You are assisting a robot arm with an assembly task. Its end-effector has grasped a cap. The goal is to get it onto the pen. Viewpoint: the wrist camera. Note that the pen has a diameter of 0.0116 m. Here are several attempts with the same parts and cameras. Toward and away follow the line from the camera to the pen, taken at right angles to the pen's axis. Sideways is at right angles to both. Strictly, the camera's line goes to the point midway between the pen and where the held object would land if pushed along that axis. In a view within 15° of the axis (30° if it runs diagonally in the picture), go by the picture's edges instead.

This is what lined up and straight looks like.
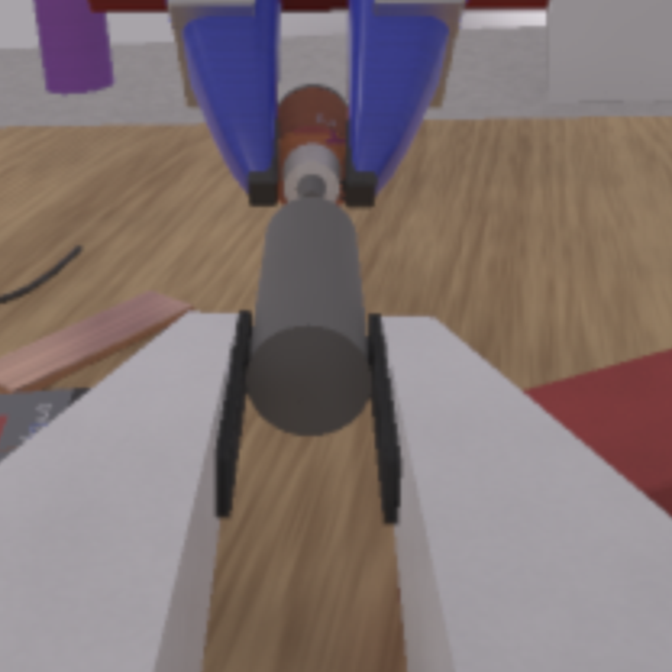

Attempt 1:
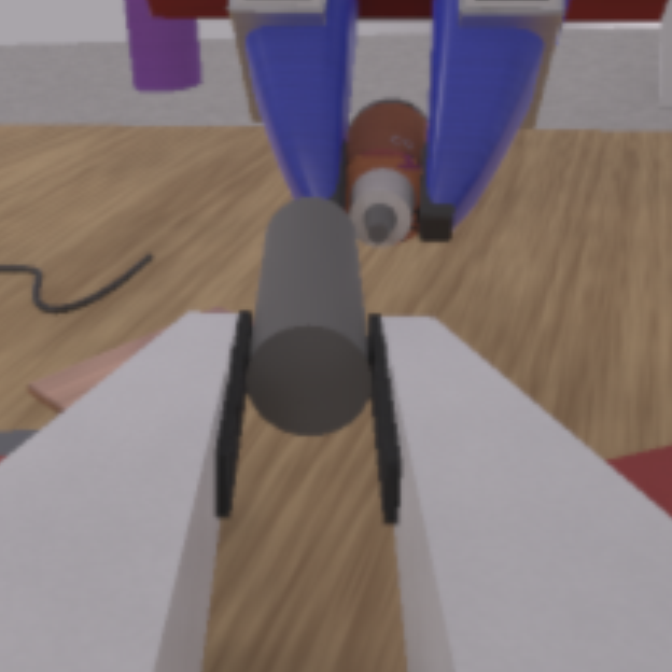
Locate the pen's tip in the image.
[378, 233]

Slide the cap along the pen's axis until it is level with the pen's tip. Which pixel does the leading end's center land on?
[312, 234]

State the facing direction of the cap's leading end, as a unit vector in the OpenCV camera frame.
[0.09, -0.36, 0.93]

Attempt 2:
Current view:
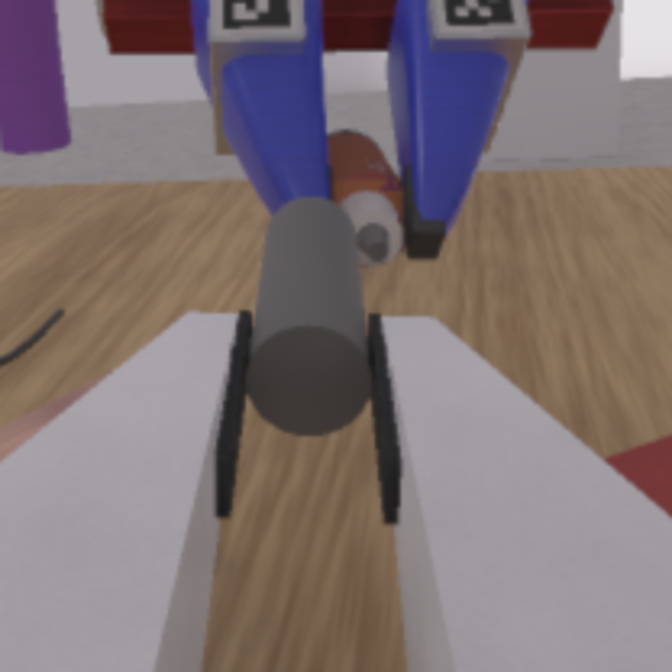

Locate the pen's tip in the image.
[378, 251]

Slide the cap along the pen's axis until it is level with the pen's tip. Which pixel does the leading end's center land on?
[310, 236]

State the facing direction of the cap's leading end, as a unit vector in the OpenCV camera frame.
[0.09, -0.36, 0.93]

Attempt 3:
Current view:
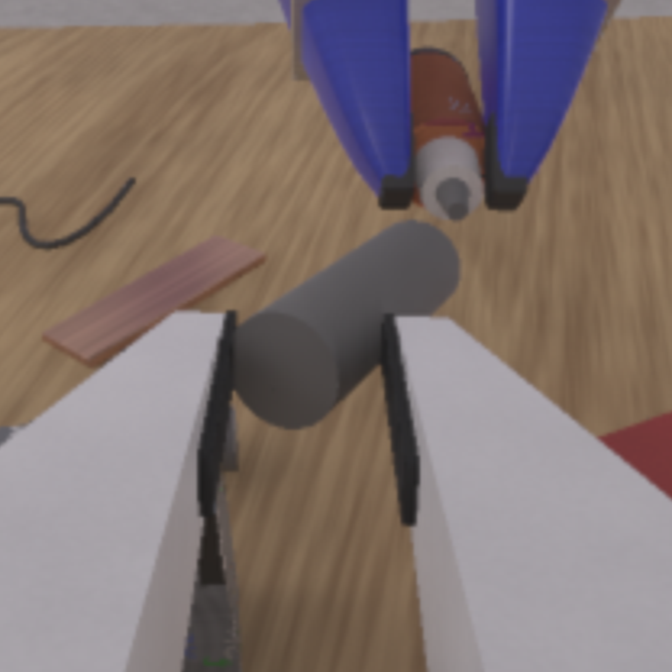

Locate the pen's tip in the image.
[457, 212]

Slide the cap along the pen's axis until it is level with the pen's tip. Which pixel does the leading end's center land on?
[411, 237]

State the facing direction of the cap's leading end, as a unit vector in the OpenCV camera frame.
[0.50, -0.25, 0.83]

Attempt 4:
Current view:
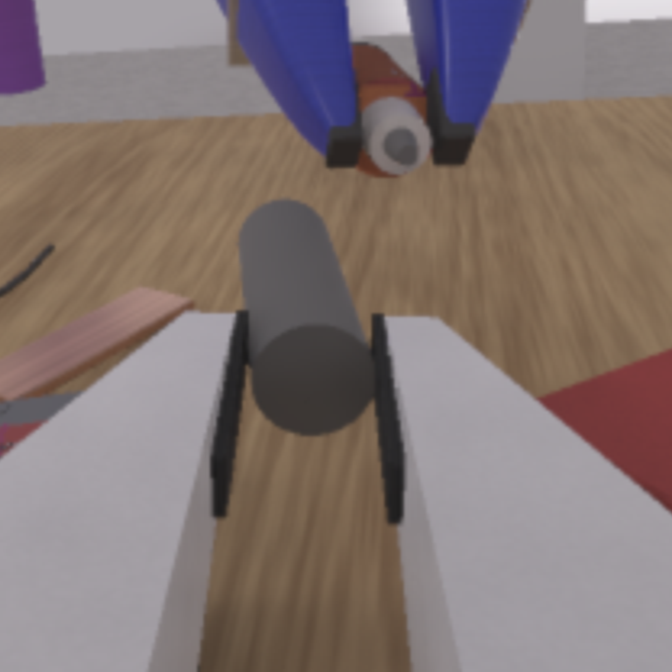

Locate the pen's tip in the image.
[408, 155]

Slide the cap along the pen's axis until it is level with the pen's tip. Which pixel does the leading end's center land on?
[282, 237]

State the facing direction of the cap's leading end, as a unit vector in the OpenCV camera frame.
[-0.02, -0.35, 0.94]

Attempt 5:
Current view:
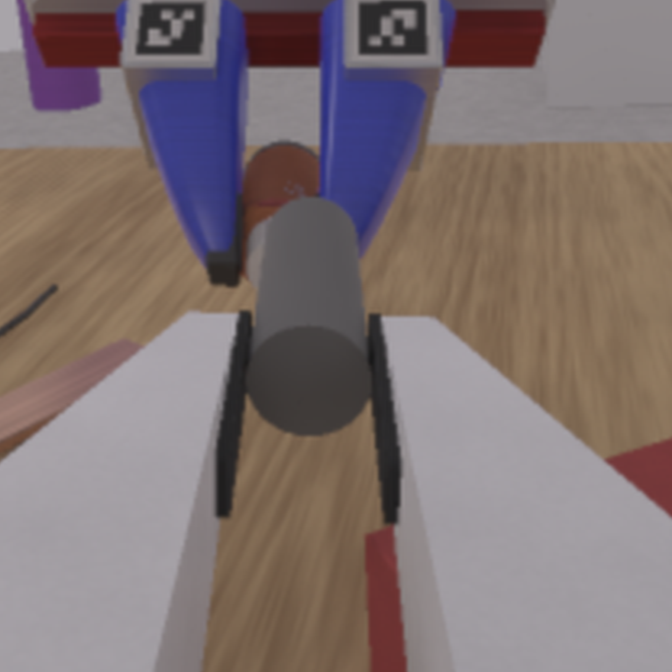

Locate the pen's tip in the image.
[274, 285]

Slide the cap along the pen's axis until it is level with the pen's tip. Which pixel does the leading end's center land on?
[310, 238]

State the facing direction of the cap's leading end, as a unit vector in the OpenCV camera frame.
[0.09, -0.36, 0.93]

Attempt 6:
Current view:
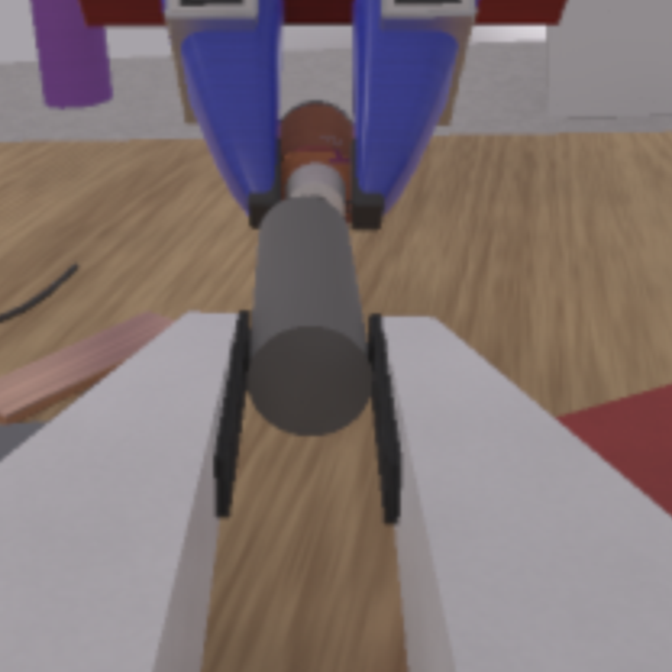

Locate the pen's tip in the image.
[315, 222]

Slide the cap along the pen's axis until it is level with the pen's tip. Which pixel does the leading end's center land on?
[304, 217]

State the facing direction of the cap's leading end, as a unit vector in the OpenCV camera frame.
[0.06, -0.36, 0.93]
